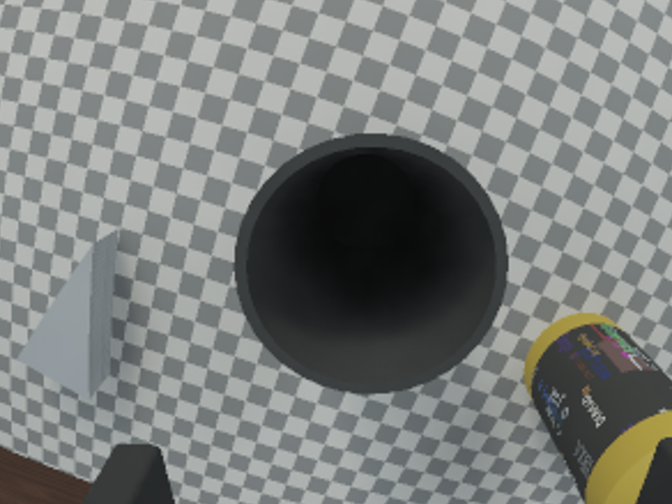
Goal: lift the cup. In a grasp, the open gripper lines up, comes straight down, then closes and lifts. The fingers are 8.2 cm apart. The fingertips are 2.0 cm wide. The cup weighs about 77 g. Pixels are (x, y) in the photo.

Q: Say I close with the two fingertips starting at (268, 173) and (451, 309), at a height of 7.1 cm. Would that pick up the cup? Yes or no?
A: Yes
